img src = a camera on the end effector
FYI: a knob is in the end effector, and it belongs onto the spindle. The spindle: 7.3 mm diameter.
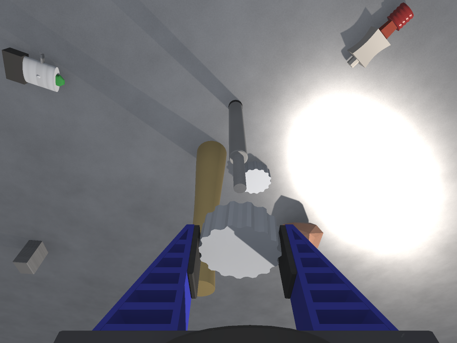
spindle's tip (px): [240, 188]
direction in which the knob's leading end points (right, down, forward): [0.08, -0.57, 0.82]
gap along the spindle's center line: 28.8 mm
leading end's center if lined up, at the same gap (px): [242, 229]
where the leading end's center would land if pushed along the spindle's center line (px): [238, 188]
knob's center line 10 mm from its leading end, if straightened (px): [241, 247]

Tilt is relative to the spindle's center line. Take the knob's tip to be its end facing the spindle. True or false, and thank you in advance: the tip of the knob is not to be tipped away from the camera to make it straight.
True

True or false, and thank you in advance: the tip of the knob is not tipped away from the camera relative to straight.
False

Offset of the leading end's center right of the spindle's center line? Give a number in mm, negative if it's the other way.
-0.9

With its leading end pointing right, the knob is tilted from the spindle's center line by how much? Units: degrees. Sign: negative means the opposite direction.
4

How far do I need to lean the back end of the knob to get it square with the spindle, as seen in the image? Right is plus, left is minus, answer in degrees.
4°
